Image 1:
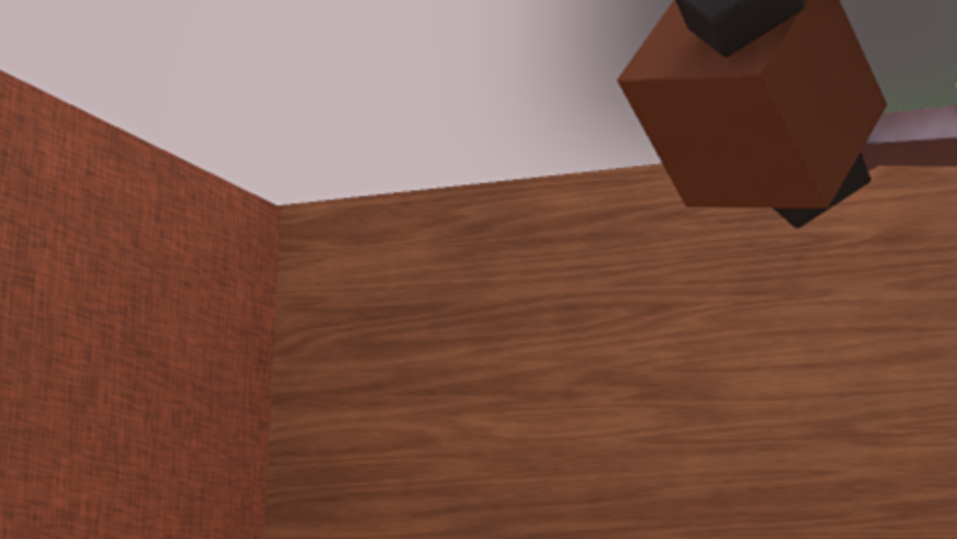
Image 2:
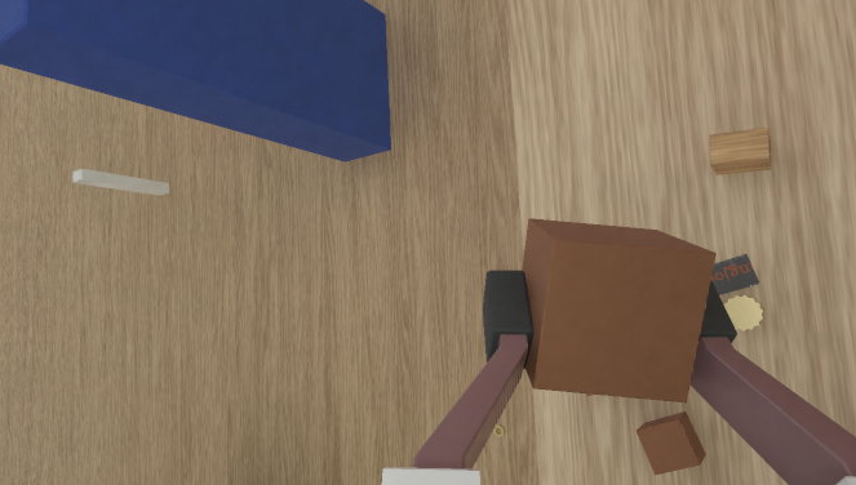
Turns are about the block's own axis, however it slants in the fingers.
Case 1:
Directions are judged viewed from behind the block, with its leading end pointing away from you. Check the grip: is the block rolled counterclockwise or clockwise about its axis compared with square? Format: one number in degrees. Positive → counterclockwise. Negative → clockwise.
-5
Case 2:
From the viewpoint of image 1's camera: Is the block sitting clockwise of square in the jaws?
No
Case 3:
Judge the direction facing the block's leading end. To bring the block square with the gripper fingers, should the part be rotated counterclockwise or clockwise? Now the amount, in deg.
Clockwise, 5 degrees
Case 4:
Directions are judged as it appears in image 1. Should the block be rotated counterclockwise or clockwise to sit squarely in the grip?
Clockwise
